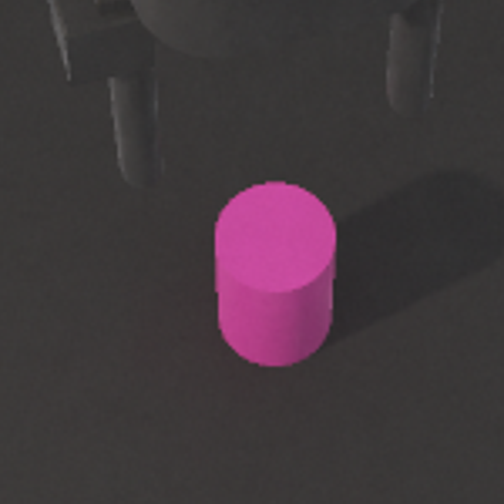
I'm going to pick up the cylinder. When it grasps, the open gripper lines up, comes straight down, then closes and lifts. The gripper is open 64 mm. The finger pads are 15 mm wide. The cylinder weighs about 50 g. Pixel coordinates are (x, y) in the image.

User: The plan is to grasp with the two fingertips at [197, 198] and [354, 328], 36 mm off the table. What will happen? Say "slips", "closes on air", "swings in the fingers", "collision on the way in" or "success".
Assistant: success
